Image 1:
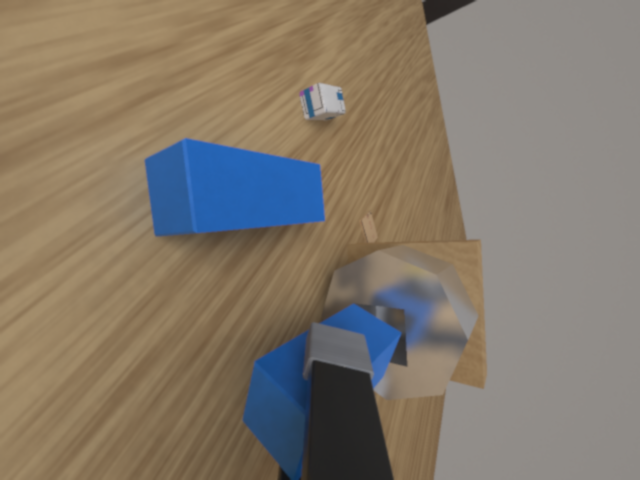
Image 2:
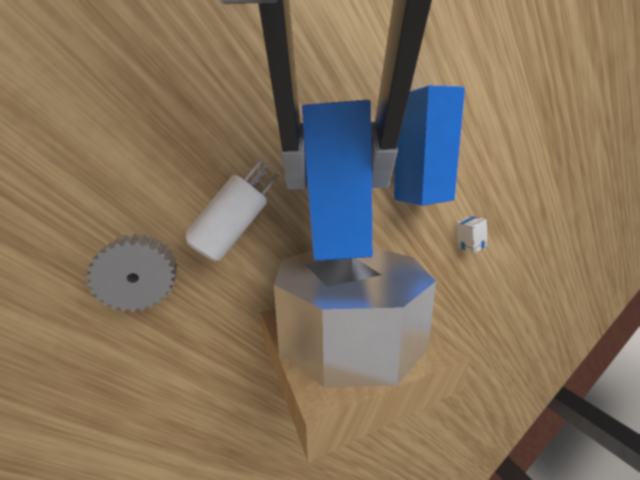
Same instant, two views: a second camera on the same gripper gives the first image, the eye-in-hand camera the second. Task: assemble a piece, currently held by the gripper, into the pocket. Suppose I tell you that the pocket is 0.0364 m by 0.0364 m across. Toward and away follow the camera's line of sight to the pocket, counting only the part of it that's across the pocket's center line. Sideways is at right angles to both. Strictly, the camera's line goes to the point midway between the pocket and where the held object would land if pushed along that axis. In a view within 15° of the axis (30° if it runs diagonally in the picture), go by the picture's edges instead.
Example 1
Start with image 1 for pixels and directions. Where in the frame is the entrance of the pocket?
(378, 333)
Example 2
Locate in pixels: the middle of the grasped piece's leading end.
(368, 338)
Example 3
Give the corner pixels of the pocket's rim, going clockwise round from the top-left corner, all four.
(353, 303), (404, 309), (407, 367), (356, 354)
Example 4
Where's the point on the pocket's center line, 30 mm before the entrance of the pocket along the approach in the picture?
(356, 351)
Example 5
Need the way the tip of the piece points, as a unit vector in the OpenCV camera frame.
[0.61, -0.11, 0.79]
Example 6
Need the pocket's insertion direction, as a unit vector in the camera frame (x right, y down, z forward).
[0.59, -0.06, 0.80]
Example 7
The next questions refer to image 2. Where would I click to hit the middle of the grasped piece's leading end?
(341, 249)
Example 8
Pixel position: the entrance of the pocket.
(341, 269)
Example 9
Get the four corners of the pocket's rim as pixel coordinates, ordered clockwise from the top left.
(304, 264), (352, 255), (382, 275), (327, 287)
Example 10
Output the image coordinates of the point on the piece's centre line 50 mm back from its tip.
(337, 167)
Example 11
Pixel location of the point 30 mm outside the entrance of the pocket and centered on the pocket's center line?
(341, 223)
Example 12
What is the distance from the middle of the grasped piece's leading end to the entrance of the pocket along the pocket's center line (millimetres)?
13 mm
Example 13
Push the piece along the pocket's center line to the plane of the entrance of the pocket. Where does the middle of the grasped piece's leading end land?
(341, 268)
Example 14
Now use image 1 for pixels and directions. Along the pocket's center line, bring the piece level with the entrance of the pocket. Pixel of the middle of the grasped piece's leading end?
(377, 332)
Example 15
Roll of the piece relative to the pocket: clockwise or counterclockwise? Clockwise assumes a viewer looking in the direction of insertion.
Clockwise
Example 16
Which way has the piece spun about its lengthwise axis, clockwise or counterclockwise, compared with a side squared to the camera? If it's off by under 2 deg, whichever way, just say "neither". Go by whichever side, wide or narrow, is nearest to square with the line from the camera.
Counterclockwise
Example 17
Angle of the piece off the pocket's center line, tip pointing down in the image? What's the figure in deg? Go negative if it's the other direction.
-1.2
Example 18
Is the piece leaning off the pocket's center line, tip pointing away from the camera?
No
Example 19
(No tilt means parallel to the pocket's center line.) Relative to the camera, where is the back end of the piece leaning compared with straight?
Away from the camera
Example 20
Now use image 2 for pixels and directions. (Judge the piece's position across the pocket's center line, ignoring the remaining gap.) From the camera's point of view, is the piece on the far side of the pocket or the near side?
The far side
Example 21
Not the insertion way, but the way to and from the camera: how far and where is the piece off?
1 mm too far from the camera
